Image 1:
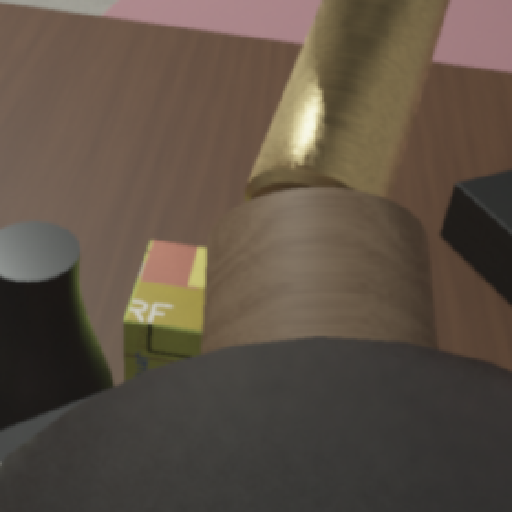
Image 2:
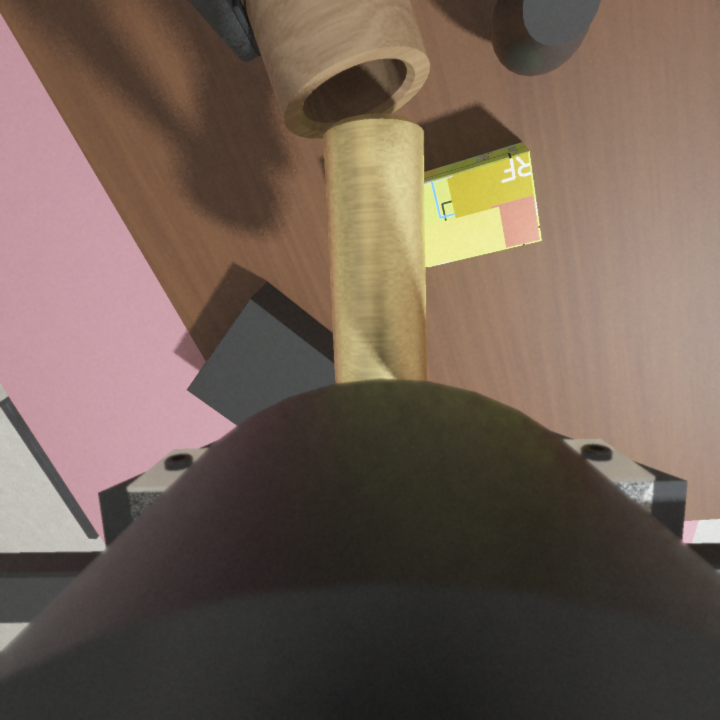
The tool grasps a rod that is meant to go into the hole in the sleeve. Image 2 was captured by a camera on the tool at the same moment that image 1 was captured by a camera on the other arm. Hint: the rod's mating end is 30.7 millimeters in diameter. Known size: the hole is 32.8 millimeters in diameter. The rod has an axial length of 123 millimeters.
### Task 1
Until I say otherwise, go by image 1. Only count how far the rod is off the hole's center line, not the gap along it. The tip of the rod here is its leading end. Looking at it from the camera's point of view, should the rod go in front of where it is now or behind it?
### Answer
front
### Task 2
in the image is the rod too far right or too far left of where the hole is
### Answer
too far left
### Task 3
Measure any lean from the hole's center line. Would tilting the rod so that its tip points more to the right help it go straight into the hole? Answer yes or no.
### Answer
yes
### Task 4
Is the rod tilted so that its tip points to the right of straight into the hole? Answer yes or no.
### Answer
no
